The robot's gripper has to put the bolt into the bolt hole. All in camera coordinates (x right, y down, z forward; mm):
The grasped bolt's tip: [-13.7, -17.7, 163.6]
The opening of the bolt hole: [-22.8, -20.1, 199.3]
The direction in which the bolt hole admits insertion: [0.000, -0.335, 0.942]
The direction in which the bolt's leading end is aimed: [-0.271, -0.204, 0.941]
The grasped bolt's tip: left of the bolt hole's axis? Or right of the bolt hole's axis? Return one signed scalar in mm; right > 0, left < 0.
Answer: 9.1
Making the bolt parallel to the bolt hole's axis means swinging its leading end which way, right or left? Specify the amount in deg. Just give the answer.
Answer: 16° right
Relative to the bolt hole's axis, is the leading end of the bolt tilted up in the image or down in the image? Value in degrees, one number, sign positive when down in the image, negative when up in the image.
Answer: 7
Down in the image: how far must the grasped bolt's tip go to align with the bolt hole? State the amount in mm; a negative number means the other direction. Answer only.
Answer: 9.6
